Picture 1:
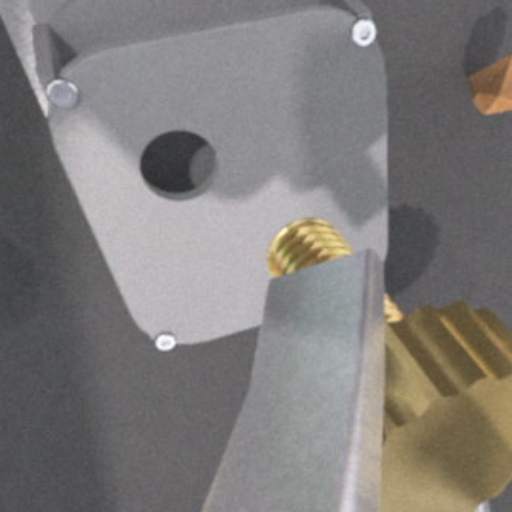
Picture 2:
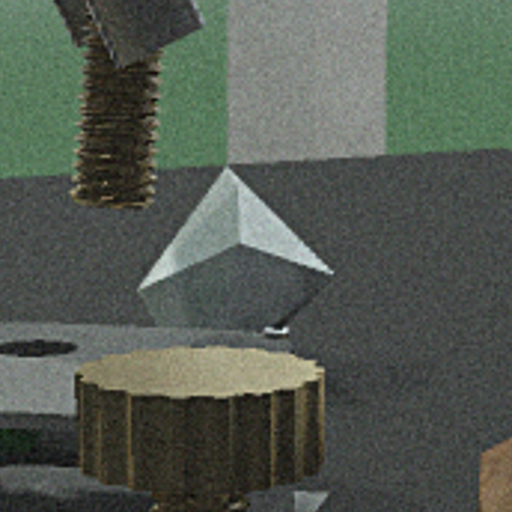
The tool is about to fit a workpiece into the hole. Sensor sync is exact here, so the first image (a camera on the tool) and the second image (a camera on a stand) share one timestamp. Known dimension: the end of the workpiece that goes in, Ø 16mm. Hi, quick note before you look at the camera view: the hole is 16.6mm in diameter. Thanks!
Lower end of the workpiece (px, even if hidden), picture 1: [302, 250]
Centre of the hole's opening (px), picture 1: [180, 167]
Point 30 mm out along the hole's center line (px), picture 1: [210, 248]
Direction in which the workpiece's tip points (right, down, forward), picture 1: [-0.45, -0.67, 0.59]
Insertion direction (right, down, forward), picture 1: [-0.37, -0.70, 0.61]
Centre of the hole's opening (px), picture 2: [35, 348]
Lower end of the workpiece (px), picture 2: [111, 202]
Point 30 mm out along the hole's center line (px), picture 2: [32, 193]
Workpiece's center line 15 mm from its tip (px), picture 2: [118, 122]
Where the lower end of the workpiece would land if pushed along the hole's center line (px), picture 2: [113, 358]
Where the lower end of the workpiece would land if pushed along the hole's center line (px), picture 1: [262, 174]

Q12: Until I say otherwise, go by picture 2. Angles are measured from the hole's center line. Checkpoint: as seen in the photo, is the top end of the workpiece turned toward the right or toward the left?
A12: right

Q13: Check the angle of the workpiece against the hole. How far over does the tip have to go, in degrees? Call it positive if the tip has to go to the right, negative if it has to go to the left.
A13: +5°

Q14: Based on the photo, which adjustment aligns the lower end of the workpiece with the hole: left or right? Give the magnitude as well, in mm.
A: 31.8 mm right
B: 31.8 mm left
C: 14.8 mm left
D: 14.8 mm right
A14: C

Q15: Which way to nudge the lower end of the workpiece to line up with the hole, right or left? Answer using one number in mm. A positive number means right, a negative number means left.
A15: -14.8

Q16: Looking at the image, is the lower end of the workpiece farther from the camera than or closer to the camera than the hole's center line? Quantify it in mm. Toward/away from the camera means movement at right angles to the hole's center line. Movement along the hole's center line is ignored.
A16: 11.1 mm closer

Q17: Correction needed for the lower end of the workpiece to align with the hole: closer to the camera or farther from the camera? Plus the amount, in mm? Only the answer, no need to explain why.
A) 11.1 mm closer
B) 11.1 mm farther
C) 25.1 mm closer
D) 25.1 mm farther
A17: B
